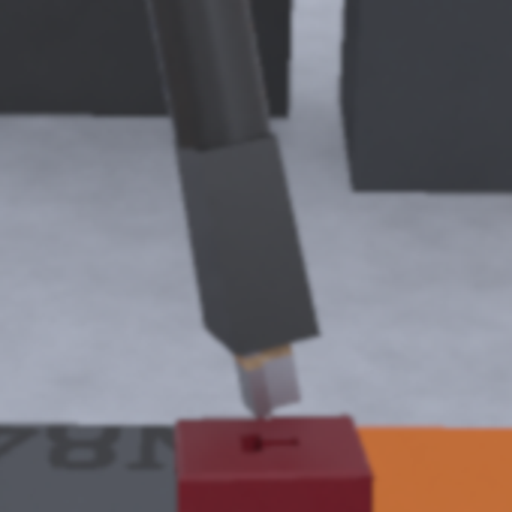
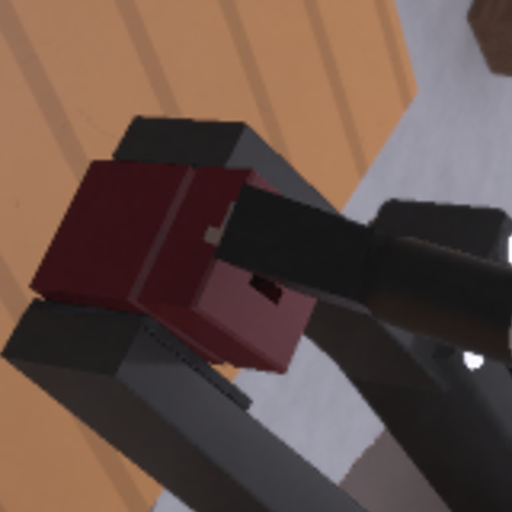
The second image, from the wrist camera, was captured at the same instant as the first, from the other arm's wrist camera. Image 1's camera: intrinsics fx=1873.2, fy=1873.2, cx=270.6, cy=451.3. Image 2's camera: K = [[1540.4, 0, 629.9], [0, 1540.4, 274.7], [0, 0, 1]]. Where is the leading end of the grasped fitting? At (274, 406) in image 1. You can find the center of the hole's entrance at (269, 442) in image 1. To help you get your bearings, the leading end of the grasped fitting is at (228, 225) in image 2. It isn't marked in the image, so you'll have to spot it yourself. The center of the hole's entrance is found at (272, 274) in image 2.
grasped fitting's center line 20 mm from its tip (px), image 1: (229, 170)
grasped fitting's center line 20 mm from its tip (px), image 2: (377, 273)
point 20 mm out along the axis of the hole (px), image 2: (436, 291)
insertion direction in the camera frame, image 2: [-0.86, -0.08, 0.50]
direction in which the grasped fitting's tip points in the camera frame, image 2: [-0.79, -0.23, 0.57]
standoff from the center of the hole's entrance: 0.5 mm
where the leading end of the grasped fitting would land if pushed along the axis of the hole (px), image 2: (224, 225)
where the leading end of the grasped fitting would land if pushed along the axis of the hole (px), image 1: (274, 412)
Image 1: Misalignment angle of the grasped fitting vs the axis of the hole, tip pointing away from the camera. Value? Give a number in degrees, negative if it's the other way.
0
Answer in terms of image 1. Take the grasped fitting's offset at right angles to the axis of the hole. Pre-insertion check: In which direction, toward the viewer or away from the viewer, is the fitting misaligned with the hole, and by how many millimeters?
Away from the viewer, 8.1 mm
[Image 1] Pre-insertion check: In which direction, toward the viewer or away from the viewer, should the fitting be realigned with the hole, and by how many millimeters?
Toward the viewer, 8.1 mm
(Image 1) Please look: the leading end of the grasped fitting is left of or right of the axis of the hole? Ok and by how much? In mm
0.4 mm right
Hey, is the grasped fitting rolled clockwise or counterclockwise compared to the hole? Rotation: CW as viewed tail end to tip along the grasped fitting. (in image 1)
counterclockwise
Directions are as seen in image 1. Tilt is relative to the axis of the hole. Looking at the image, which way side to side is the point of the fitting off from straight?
Right
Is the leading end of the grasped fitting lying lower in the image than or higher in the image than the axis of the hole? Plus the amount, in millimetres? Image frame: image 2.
4.2 mm higher
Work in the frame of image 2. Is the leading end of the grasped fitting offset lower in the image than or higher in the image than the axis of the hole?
higher
